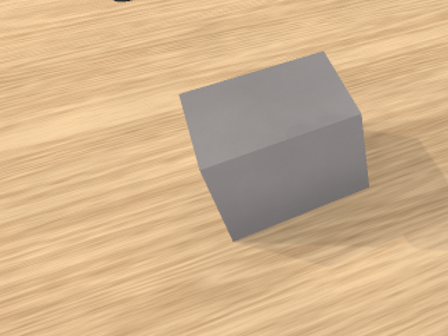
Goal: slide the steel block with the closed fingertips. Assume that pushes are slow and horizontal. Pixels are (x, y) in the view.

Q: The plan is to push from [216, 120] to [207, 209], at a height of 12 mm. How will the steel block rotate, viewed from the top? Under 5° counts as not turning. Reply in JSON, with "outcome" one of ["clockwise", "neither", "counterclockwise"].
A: {"outcome": "counterclockwise"}
